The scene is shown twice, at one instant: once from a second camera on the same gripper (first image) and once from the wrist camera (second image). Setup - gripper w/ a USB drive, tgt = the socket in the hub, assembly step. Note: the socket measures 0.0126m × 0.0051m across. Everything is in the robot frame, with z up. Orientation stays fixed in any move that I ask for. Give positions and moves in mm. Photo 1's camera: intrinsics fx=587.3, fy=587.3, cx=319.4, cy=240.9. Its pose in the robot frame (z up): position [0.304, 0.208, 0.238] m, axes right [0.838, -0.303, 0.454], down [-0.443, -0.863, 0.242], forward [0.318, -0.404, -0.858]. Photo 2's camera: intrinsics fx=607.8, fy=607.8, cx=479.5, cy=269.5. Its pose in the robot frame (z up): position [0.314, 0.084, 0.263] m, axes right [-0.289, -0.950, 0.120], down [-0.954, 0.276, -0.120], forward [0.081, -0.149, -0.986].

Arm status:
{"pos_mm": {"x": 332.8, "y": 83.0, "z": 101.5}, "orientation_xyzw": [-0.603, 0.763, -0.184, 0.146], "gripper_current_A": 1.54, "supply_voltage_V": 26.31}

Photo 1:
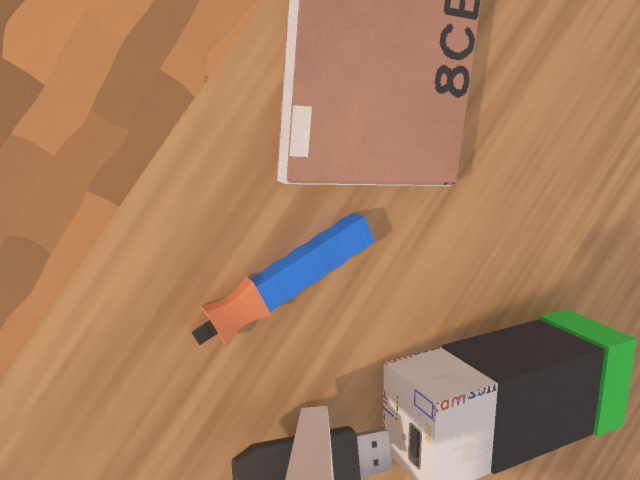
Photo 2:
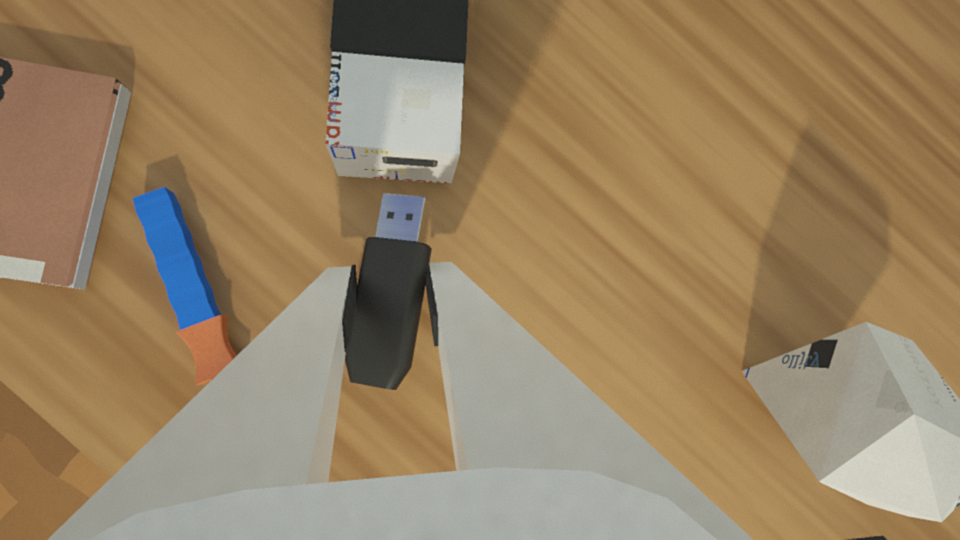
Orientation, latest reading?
[-0.603, 0.763, -0.184, 0.146]

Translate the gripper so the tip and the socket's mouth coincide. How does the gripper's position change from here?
{"x": 8.2, "y": -3.2, "z": 2.4}
